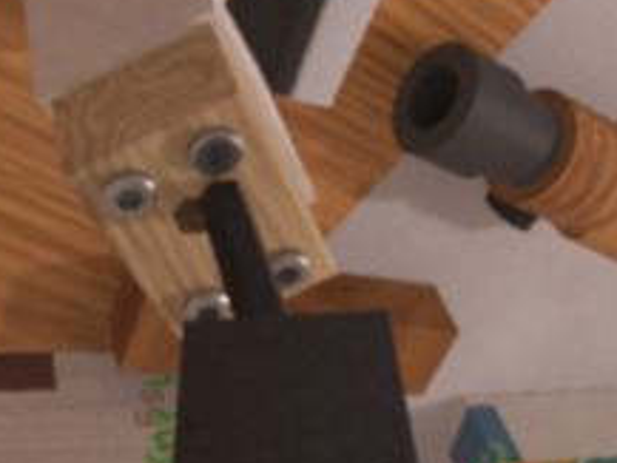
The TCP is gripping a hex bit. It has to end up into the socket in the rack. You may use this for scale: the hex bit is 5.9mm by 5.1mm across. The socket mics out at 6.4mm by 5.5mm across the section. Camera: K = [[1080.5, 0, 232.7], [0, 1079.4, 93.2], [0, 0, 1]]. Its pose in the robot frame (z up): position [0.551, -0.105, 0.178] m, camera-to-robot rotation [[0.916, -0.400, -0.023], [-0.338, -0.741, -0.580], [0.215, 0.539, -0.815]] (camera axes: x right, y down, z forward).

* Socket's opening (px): [195, 215]
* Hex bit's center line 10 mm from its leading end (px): [239, 252]
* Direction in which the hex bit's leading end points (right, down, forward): [-0.22, -0.54, 0.81]
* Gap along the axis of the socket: 0 mm
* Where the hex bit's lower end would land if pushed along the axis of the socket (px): [220, 194]
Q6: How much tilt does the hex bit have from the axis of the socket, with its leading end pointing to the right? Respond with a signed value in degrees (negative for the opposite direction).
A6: 0
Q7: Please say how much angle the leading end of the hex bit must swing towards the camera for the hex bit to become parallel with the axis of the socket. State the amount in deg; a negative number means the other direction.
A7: 0
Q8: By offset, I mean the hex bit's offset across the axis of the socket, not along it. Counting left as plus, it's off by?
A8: -4 mm
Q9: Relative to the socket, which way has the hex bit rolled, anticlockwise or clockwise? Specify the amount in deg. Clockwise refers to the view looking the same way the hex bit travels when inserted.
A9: 2° anticlockwise
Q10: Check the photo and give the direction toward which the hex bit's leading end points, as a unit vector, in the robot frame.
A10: [0.00, 0.00, -1.00]
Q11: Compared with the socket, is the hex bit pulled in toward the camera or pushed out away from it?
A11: Pulled in
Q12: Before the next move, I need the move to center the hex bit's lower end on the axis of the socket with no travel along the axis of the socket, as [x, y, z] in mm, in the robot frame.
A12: [-3.8, -1.4, 0.0]
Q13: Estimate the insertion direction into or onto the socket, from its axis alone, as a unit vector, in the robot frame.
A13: [0.00, 0.00, -1.00]
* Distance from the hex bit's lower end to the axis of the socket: 4 mm
